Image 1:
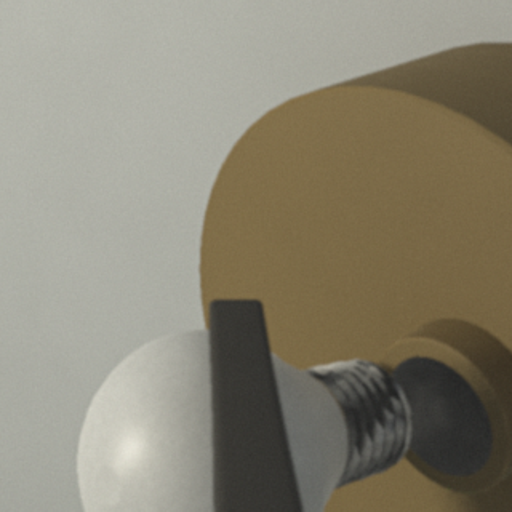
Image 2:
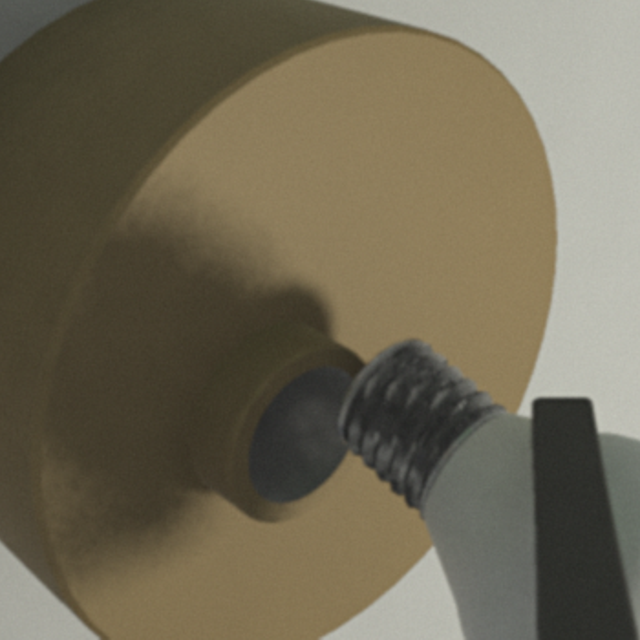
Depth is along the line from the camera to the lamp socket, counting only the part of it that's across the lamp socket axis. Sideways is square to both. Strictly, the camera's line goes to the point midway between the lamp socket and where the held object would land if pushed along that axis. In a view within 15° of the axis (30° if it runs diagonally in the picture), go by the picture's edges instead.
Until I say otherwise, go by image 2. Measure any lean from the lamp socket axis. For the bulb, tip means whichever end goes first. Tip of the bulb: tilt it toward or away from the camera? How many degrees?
Away, 12°

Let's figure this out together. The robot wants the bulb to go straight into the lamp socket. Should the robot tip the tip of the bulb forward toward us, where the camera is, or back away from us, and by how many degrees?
Back away from us, 12 degrees.

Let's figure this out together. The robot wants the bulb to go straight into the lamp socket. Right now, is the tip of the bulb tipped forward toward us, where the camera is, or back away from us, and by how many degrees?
Forward toward us, 12 degrees.

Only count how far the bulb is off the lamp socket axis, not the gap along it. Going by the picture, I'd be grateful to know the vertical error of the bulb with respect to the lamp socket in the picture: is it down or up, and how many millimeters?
Up, 9.6 mm

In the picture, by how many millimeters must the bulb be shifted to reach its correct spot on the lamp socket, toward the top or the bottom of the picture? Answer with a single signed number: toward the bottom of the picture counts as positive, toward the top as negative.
+9.6 mm

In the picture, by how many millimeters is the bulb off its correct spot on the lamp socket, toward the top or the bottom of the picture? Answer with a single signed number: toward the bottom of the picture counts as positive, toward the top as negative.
-9.6 mm

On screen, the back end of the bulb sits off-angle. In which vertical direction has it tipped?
Down

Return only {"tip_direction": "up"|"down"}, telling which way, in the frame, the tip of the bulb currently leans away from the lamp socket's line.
{"tip_direction": "up"}

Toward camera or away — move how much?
4.4 mm toward the camera.

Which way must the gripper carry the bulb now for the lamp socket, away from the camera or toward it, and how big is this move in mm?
Toward the camera, 4.4 mm.

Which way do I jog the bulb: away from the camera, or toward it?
toward
